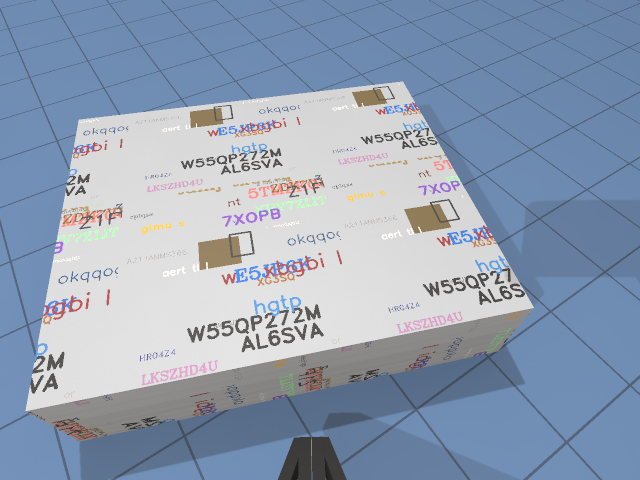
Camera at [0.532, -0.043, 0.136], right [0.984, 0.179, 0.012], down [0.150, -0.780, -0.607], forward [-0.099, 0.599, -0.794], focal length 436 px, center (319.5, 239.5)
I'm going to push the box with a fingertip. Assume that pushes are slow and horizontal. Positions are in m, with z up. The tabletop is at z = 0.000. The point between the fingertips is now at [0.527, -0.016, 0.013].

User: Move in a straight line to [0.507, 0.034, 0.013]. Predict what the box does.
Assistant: It slides along with almost no turn.

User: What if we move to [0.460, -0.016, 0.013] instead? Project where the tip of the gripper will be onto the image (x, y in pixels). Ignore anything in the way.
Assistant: [74, 395]

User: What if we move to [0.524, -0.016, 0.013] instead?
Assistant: [302, 441]
